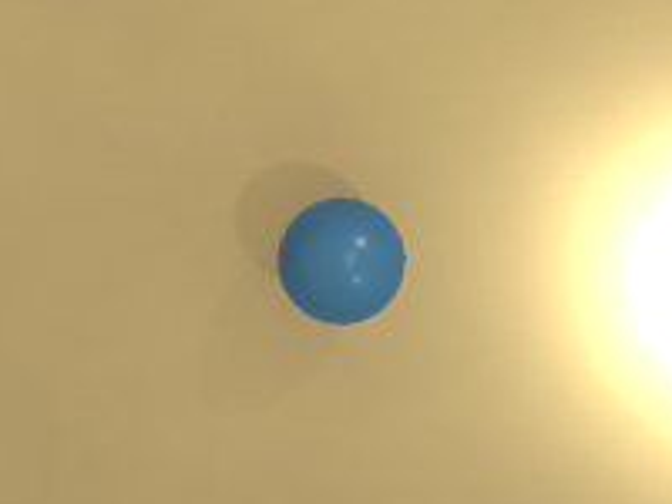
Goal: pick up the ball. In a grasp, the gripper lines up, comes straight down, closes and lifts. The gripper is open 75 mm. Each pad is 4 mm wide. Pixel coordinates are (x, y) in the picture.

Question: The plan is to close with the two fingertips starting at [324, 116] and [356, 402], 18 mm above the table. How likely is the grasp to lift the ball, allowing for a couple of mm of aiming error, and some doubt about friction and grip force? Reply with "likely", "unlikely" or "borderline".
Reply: likely
